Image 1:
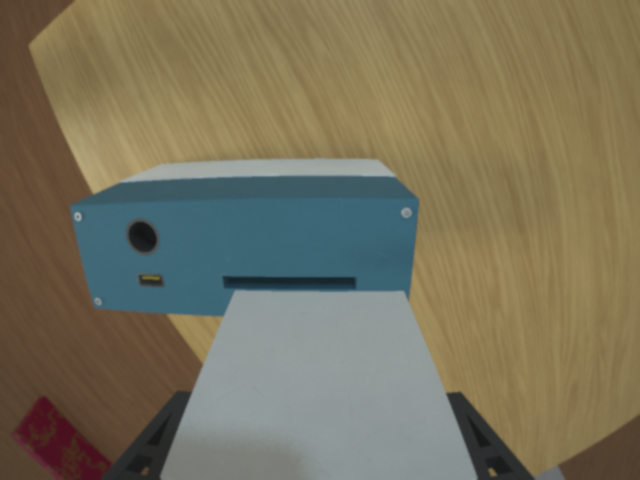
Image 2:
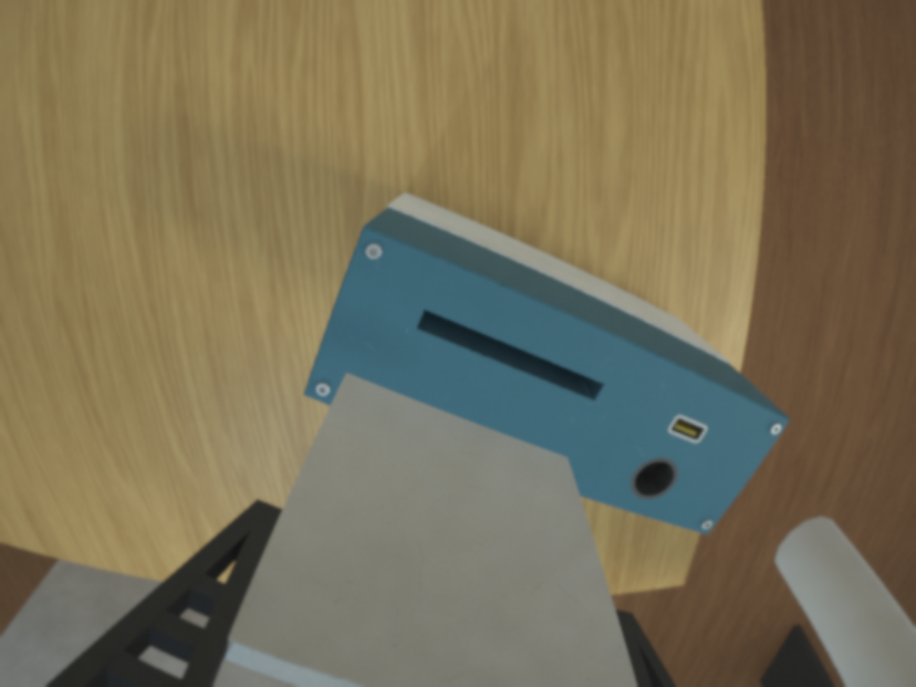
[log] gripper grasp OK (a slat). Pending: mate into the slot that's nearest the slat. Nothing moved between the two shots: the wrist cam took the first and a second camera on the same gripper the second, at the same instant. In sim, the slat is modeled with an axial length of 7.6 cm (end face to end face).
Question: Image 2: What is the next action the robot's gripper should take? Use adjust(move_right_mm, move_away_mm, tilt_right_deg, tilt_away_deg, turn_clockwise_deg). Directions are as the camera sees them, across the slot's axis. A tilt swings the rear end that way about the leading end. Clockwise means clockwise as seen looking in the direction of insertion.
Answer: adjust(17.4, -2.5, 0, 0, 0)
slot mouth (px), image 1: [289, 283]
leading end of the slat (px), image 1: [319, 298]
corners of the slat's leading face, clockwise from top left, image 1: [235, 290], [403, 290], [402, 303], [236, 303]
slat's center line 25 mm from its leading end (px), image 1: [319, 340]
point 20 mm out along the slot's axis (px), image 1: [285, 306]
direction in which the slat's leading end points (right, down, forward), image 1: [0.00, -0.35, 0.94]
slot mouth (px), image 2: [514, 357]
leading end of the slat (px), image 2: [457, 426]
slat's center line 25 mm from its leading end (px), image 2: [456, 487]
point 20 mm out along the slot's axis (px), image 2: [521, 386]
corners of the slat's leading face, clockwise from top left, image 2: [346, 372], [567, 456], [557, 472], [339, 390]
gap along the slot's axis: 32.4 mm
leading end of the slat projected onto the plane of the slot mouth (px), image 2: [457, 372]
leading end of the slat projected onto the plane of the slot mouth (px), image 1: [319, 260]

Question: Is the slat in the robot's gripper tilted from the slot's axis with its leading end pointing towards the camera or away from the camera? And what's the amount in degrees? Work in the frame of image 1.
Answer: 0°

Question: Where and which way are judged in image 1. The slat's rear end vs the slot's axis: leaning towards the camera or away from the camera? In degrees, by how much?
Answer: 0°

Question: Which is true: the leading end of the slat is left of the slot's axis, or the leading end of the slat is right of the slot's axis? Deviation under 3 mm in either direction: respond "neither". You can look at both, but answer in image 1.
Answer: right

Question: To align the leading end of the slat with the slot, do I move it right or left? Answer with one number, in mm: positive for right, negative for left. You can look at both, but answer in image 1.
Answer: -12.4
